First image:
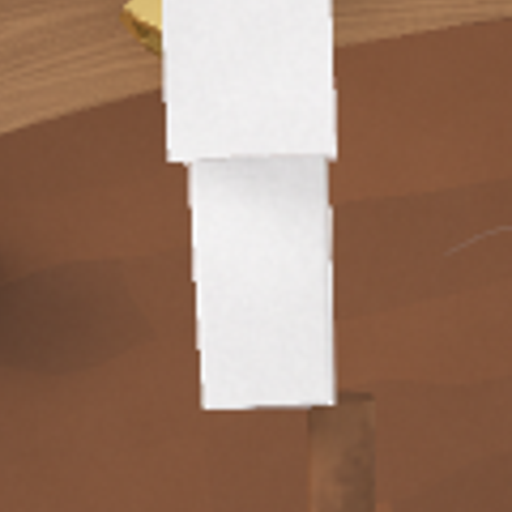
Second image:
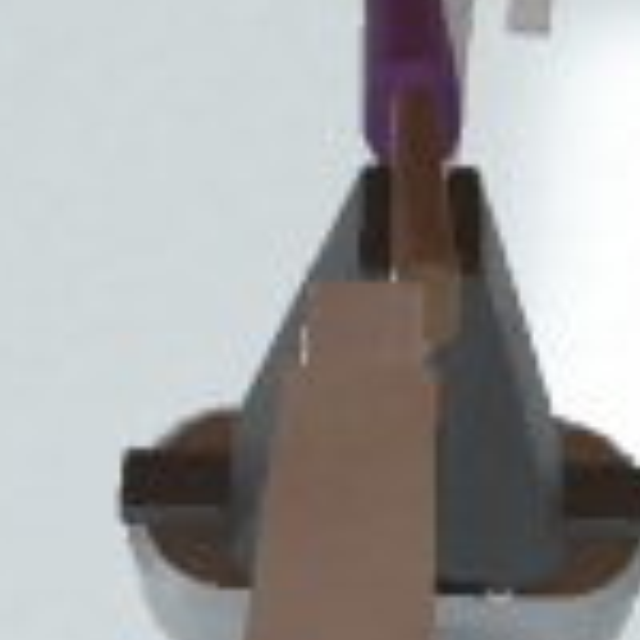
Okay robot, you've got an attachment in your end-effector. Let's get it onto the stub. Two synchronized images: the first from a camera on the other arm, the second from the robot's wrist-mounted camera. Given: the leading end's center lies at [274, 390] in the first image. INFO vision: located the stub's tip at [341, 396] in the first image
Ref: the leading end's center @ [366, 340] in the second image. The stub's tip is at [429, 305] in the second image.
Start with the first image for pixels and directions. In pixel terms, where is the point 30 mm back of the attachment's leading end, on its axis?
[259, 78]
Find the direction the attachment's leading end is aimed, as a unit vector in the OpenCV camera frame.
[0.04, 0.96, 0.29]
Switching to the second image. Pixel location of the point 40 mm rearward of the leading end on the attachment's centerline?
[348, 594]
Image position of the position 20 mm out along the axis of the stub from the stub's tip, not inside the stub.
[436, 397]
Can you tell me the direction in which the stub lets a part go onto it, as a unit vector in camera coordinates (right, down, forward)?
[0.03, -0.63, 0.77]
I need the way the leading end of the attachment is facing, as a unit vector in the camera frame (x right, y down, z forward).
[0.07, -0.70, 0.71]
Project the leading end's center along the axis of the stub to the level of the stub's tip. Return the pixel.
[366, 336]
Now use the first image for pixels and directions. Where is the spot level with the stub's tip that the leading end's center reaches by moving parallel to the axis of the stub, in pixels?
[274, 401]
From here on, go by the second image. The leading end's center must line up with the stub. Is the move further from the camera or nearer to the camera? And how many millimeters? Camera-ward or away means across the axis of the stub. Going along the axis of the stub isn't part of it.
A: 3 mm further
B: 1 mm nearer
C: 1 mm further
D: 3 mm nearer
D
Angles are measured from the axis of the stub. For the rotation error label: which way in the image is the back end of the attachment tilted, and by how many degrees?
Left, 2°
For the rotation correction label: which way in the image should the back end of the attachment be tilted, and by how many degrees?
Right, 2°
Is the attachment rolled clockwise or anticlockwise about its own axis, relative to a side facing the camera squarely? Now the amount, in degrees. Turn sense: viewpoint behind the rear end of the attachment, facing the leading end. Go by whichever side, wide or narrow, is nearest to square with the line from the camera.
Anticlockwise, 2°
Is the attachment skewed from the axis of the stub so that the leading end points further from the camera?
No
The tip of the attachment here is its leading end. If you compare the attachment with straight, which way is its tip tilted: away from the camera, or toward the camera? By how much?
Toward the camera, 5 degrees
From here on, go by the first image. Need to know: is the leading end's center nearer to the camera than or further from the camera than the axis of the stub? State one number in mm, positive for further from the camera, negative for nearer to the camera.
-4
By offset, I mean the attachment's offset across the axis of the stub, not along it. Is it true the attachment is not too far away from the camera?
Yes
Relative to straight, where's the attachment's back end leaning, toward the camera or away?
It's leaning toward the camera.
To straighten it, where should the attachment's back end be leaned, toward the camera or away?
It should be leaned away from the camera.
